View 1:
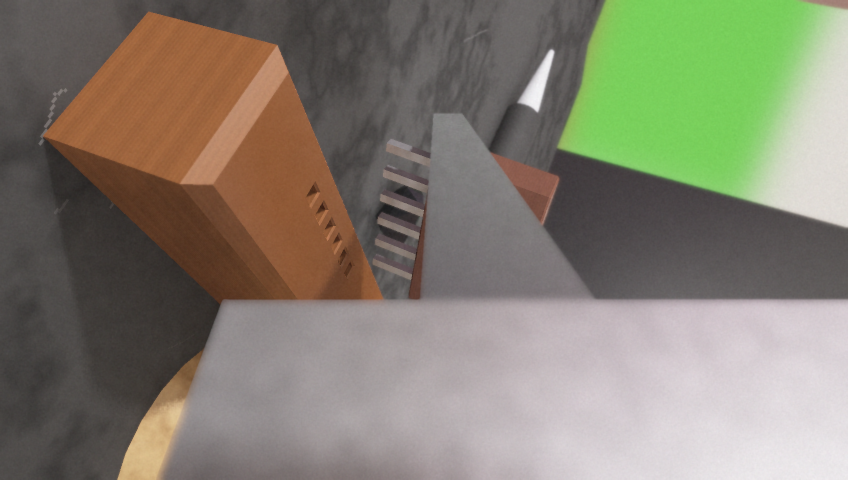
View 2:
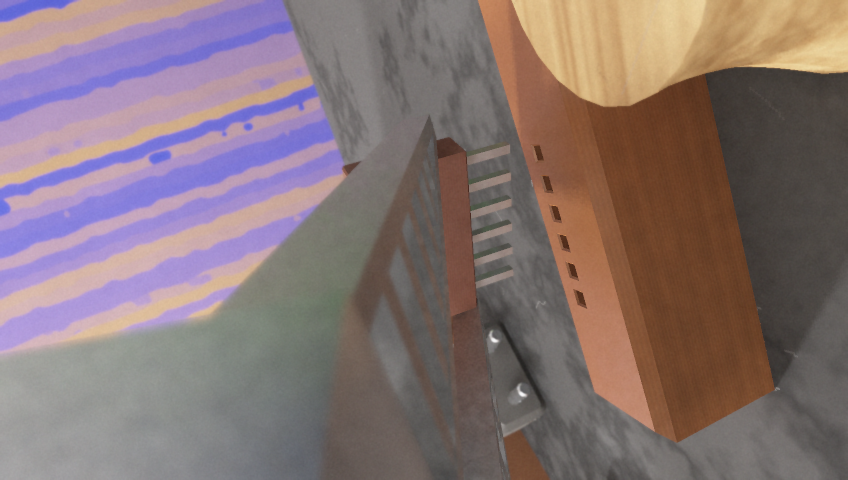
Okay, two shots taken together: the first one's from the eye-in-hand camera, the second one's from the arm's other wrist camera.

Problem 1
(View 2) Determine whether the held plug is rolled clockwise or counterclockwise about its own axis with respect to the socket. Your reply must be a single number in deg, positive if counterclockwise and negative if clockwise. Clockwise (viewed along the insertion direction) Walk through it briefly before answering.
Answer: Across its leading end, its midline runs from (507, 142) to (511, 273)
Matched to the socket, that would run from (492, 137) to (525, 284)
So it's rolled about 24° clockwise
So: -24

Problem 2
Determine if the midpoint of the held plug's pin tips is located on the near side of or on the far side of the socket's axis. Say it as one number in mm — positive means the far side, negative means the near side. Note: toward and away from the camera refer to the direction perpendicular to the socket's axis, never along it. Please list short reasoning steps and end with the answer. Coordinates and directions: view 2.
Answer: View 2: leading end at (509, 212), socket at (559, 228)
View 1: leading end at (380, 206), socket at (333, 236)
Let g be the gap along the axis, d the offset away from view 2's camera, and s the offset downward in view 2
s ≈ -5.6 mm
In view 2 it looks 6.7 mm out along the axis: 0.91 g + 0.42 d + 0.01 s = 6.7
In view 1 it looks -7.6 mm across the axis (down is positive): -0.99 d - 0.11 s = -7.6
Solving: g = 3.6 mm, d = 8.3 mm
So: +8.3

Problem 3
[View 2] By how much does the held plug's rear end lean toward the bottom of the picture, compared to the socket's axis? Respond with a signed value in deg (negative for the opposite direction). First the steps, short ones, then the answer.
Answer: Leading end at (509, 212)
10 mm back along its center line: (457, 229)
If it were straight, that would be at (458, 233)
The difference has a component of 4.4 px toward the top of the picture
At about 5.85 px/mm, that's 4.4 / 5.85 = 0.8 mm
Its rear end leans asin(0.8 / 10) = 5° that way, so its leading end points toward the bottom of the picture
So: -5

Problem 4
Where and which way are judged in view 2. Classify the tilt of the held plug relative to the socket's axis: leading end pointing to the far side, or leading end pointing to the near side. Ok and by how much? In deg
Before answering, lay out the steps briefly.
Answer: If it were straight, the held plug would be seen about 69° from end-on
It's seen about 67° from end-on
Its rear end leans 69 - 67 = 2° to the near side, so its leading end points to the far side
So: far side, 2°

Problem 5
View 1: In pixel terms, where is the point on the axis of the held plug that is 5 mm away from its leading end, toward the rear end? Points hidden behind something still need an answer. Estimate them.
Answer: (407, 216)

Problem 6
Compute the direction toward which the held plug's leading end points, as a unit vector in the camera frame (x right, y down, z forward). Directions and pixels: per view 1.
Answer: [-0.91, -0.36, 0.20]

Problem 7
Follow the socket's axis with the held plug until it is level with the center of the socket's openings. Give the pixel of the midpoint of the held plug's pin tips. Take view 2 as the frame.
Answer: (527, 205)

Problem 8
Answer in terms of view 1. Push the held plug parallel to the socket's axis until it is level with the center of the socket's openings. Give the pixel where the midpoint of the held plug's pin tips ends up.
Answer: (362, 200)

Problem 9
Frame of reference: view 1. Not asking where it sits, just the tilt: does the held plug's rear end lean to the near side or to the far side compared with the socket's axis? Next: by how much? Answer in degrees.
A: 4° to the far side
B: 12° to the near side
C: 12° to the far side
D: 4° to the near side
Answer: A

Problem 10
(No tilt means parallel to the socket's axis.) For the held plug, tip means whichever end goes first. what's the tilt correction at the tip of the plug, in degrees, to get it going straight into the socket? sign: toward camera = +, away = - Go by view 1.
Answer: -4°
